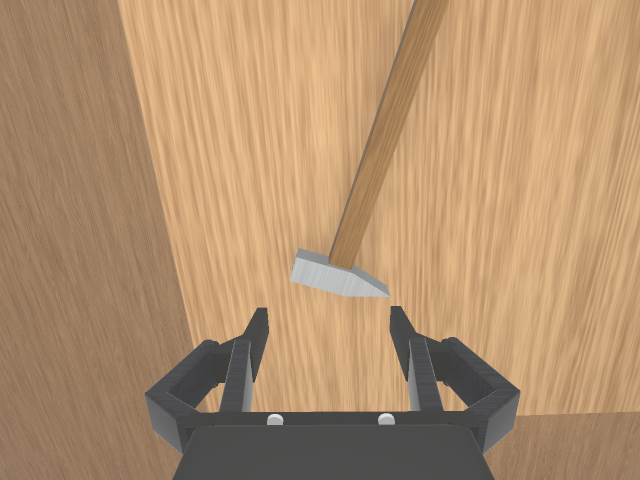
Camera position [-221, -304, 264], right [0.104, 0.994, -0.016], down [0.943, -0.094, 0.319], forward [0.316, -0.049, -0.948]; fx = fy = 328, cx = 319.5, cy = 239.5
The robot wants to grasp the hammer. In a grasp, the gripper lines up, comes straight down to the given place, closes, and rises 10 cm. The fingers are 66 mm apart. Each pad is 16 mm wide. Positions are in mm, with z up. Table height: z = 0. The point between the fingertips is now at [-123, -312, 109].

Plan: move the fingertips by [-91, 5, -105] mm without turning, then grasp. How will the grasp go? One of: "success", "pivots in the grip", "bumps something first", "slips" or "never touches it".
bumps something first

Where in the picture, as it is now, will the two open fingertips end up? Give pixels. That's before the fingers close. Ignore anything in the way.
[279, 140] and [366, 138]

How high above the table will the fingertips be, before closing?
4 mm

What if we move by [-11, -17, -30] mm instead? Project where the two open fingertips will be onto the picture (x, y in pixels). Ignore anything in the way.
[246, 280] and [353, 278]

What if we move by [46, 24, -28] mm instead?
[322, 354] and [421, 353]

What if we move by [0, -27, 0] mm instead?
[220, 324] and [340, 322]

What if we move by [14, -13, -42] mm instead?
[263, 304] and [360, 303]

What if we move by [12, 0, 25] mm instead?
[263, 370] and [400, 369]

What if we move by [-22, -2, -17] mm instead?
[263, 270] and [379, 269]
